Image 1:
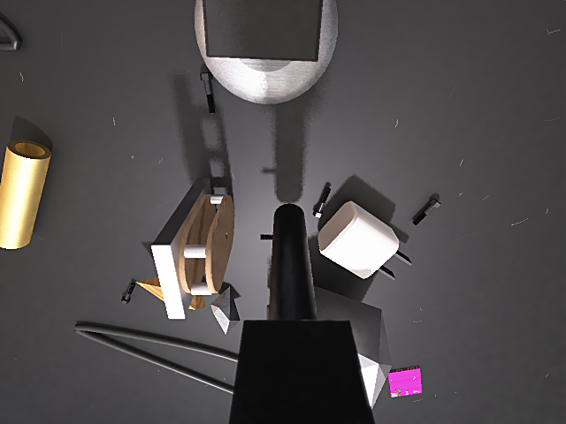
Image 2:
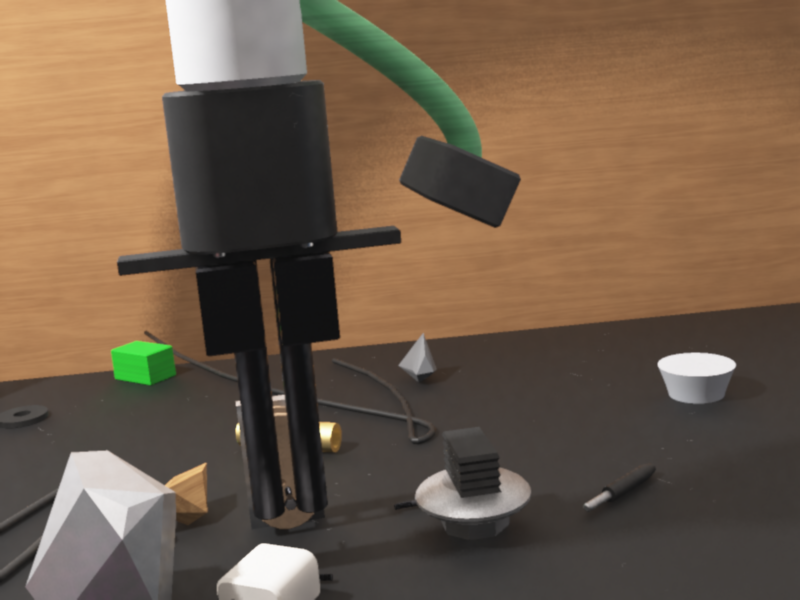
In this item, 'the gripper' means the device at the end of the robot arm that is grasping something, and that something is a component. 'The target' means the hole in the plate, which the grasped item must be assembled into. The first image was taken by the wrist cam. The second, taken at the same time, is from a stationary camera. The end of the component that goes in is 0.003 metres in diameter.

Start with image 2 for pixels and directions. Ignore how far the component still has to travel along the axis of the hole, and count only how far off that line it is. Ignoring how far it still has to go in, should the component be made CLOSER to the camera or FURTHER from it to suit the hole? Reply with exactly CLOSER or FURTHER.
FURTHER
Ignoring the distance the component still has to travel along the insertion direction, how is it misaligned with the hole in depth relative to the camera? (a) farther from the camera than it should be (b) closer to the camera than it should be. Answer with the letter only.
b
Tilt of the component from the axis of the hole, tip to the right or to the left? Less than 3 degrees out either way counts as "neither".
neither
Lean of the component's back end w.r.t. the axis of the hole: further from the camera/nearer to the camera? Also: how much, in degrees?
0 degrees
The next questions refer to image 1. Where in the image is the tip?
(260, 237)
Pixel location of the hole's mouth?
(226, 236)
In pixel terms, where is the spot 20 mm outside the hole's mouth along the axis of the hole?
(268, 236)
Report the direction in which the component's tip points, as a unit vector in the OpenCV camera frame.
[-1.00, -0.02, 0.00]
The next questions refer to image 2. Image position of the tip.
(287, 489)
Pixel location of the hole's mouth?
(281, 482)
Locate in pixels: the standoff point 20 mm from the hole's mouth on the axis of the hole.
(285, 500)
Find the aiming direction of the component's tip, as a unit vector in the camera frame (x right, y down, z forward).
[-0.19, -0.21, 0.96]
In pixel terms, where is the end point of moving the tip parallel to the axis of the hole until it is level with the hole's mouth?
(284, 475)
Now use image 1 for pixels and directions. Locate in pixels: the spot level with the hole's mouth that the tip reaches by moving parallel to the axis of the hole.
(225, 236)
